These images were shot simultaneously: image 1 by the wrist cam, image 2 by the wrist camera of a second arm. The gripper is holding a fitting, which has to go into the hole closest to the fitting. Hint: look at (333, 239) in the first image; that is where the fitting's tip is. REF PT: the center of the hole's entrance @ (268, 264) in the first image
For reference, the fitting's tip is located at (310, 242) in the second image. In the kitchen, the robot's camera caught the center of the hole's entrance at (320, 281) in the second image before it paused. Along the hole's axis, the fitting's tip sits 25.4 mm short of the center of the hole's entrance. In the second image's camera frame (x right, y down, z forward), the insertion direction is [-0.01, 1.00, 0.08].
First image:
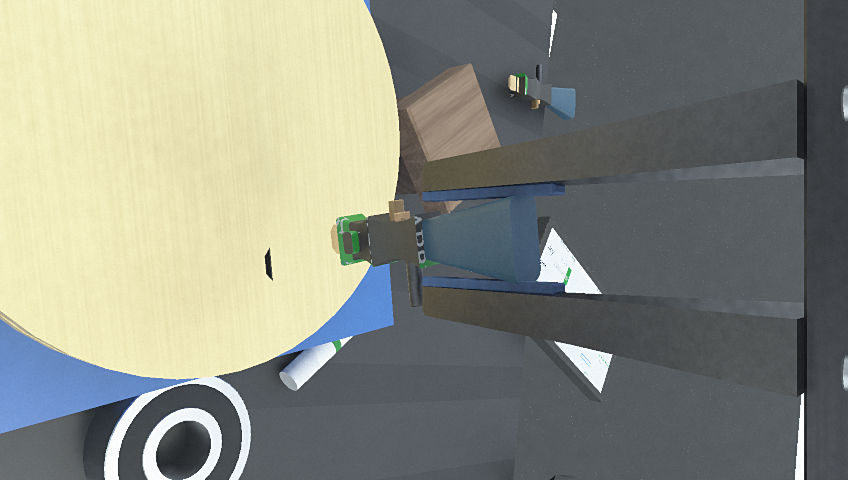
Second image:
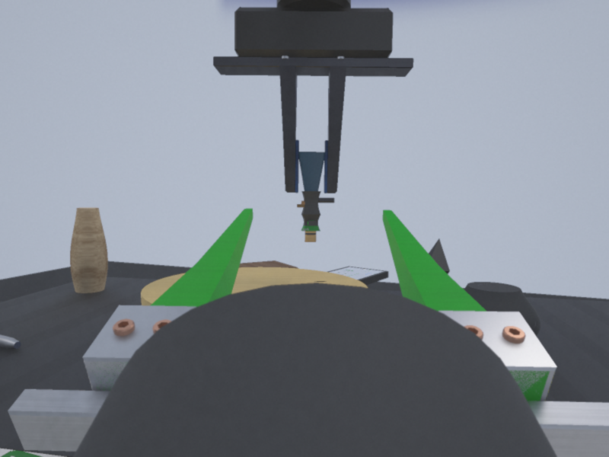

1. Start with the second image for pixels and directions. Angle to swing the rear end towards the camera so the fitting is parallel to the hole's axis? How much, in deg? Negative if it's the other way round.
1
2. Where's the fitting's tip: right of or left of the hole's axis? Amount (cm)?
Left, 0.70 cm
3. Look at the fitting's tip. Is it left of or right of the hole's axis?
Left
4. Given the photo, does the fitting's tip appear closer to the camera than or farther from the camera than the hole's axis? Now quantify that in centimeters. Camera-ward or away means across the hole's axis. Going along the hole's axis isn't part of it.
Farther, 0.21 cm
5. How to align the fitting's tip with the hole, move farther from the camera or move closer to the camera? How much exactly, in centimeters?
Closer, 0.21 cm
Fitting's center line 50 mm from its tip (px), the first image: (492, 238)
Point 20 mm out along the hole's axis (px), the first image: (313, 266)
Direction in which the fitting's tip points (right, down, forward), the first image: [-0.74, 0.00, 0.67]
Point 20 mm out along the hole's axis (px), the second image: (321, 250)
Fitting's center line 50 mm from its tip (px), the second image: (311, 165)
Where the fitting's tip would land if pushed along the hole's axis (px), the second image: (310, 280)
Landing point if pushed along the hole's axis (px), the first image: (275, 239)
